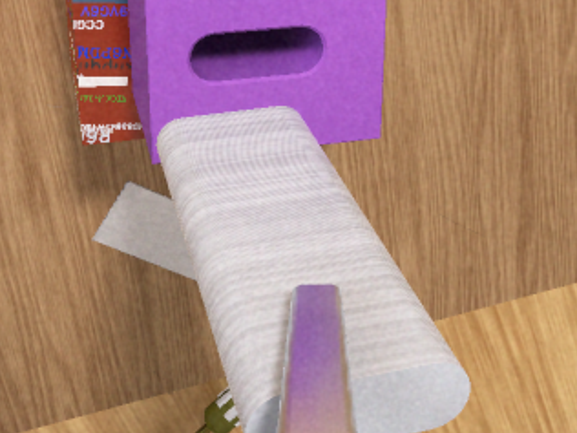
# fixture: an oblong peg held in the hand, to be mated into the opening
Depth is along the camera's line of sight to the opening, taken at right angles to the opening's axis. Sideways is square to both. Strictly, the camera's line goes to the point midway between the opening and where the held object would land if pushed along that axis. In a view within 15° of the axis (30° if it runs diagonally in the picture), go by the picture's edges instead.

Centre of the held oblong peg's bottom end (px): x=231, y=135
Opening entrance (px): x=258, y=55
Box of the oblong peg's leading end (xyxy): [157, 106, 302, 166]
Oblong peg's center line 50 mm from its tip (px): x=287, y=254
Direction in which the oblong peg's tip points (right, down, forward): [-0.27, -0.34, 0.90]
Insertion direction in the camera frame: [-0.26, -0.34, 0.90]
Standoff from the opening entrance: 29.7 mm
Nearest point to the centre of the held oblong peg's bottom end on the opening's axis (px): x=287, y=101
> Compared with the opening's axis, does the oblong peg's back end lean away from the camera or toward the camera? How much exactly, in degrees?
0°
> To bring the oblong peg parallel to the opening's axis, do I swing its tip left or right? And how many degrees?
0°
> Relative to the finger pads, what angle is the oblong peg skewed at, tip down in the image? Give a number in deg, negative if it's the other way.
0
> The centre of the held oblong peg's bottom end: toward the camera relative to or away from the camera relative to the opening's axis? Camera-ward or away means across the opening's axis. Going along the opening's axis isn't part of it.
Away
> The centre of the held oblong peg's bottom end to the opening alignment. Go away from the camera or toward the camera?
Toward
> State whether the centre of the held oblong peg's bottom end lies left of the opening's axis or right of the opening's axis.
Left
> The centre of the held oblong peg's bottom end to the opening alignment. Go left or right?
Right
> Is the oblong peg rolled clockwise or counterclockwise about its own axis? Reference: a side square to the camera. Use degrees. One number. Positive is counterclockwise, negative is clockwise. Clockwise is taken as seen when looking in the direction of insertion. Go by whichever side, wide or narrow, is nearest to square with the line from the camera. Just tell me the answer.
-21
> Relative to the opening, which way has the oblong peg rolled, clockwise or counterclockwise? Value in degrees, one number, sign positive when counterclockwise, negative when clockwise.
+1
